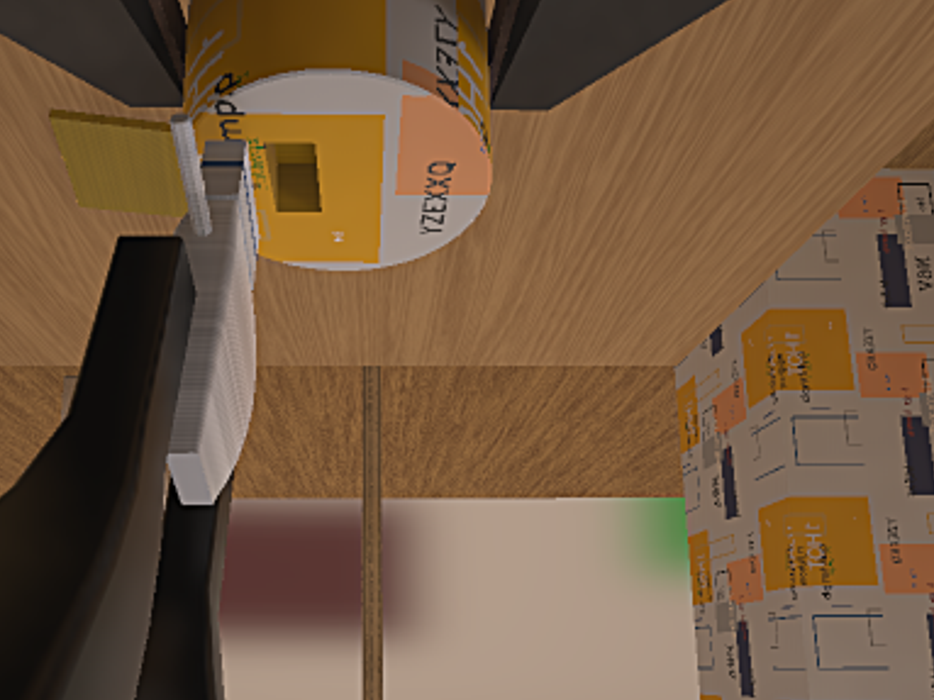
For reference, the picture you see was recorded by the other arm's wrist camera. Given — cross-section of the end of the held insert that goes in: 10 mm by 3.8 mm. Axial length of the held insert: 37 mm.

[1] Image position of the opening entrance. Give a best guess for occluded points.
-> (294, 179)
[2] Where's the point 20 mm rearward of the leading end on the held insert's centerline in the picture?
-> (213, 323)
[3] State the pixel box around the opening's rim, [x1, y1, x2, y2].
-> [262, 142, 321, 212]
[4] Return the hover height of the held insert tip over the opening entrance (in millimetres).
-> 4.7 mm
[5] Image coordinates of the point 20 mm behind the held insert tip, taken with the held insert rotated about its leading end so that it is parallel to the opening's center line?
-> (227, 378)
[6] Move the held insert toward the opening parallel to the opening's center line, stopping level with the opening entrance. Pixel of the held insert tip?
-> (235, 146)
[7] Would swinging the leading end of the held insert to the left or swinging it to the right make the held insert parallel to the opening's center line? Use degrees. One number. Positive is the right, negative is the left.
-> -2.7
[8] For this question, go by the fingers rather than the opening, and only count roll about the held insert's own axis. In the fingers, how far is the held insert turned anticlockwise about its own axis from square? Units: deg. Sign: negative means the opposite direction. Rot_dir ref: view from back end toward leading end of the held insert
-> 0.0
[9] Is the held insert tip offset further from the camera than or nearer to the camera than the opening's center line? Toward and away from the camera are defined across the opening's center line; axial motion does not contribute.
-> Nearer
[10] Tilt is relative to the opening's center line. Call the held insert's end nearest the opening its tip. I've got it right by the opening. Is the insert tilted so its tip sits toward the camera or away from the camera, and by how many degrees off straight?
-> Tip away from the camera, 23.5°
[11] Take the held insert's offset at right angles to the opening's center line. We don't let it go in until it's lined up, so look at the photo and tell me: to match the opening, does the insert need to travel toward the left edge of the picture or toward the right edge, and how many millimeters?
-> Toward the right edge, 6.1 mm
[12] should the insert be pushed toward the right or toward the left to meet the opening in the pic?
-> toward the right
